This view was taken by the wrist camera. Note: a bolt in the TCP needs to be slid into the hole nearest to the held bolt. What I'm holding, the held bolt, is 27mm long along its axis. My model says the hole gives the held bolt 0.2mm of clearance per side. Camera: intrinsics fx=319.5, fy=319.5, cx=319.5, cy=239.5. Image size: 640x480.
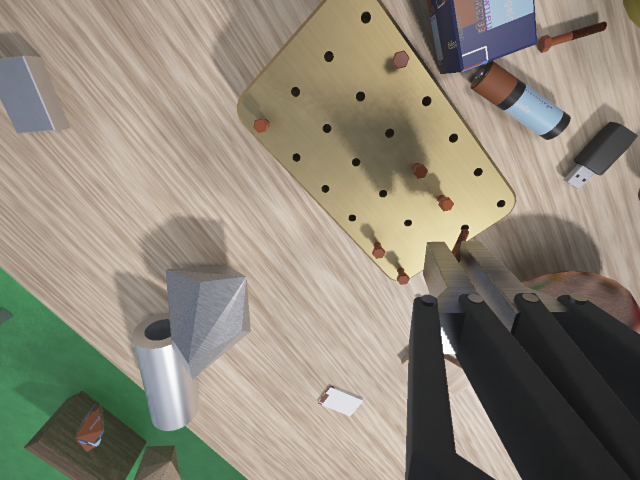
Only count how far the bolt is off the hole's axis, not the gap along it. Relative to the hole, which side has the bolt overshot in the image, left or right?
Left
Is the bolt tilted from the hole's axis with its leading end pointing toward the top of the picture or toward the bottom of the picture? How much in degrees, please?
Up, 10°
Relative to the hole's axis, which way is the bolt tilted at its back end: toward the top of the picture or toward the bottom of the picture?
Down
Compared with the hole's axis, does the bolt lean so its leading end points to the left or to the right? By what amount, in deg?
Right, 28°
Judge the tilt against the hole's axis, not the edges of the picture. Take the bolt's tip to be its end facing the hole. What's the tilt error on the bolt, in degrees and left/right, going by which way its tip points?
28° right
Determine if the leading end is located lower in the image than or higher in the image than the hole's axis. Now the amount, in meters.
Higher, 0.0026 m
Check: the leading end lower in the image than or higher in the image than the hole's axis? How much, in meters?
Higher, 0.0026 m
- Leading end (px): (465, 232)
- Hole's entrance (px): (464, 228)
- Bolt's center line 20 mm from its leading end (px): (455, 253)
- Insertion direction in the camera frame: [0.08, -0.44, 0.89]
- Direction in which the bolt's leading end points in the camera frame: [0.54, -0.52, 0.66]
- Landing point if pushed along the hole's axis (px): (458, 223)
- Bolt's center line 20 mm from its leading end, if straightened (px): (479, 250)
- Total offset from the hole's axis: 0.0048 m
